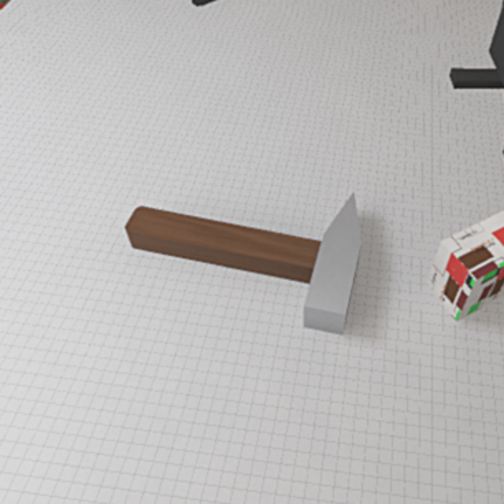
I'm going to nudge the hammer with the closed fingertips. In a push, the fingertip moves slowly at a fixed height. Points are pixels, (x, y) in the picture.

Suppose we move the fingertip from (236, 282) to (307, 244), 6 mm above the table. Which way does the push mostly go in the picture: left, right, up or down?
right

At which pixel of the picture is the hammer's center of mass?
(327, 266)

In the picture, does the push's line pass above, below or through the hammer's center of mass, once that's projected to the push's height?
Above it

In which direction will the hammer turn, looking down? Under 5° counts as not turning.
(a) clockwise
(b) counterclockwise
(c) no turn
a
